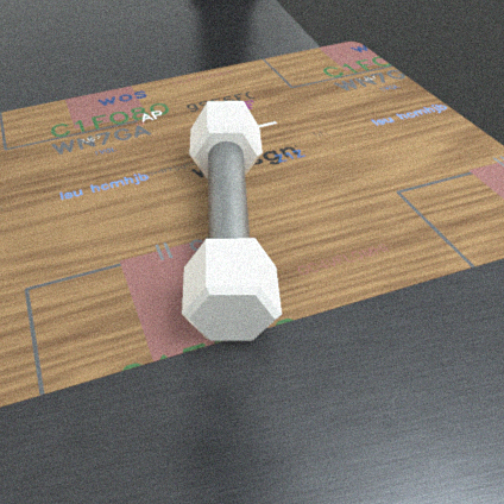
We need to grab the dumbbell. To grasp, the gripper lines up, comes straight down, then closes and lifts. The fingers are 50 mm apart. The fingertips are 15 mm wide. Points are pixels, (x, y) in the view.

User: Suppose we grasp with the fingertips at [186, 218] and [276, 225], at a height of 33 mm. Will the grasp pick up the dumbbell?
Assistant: No.
